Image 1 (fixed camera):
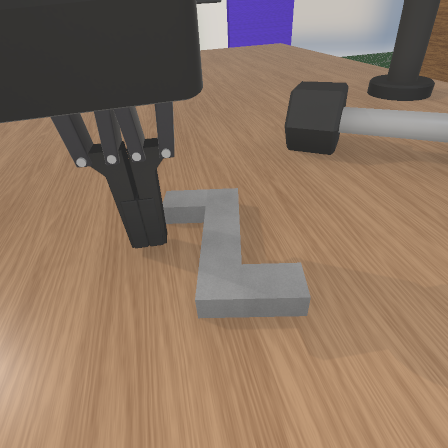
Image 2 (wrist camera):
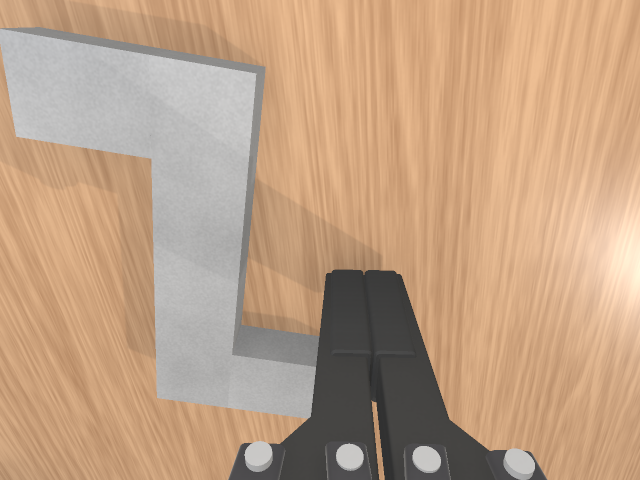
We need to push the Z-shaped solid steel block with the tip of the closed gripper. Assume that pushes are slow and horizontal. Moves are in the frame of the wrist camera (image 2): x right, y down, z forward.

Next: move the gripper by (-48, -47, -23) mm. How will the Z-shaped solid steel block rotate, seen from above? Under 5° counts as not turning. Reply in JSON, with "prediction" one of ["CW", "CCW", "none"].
{"prediction": "CCW"}

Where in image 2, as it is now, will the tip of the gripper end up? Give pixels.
(178, 115)
